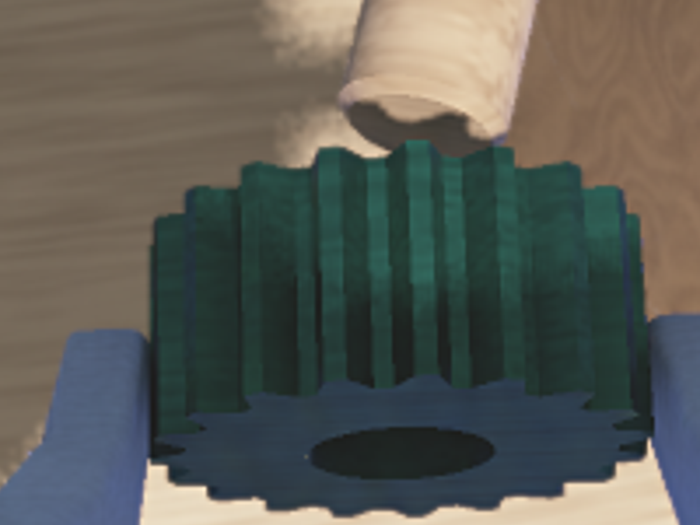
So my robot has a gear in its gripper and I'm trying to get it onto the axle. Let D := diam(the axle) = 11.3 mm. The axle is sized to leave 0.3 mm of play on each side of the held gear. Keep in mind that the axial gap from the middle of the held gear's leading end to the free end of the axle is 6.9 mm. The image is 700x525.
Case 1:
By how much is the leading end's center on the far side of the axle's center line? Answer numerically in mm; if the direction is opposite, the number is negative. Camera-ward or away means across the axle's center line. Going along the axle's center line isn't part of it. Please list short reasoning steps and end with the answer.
Leading end at (393, 241), axle at (419, 129)
Gap along the axis ≈ 6.9 mm
Pushed straight on, it lands at (415, 146)
Its miss has a component of 17.3 px to the far side
Scale that way ≈ 6.45 px/mm
Offset = 17.3 / 6.45 = 2.7 mm
=> 2.7
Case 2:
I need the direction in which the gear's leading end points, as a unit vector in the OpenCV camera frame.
[-0.02, -0.96, 0.28]
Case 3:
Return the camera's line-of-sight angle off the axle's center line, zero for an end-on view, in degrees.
65
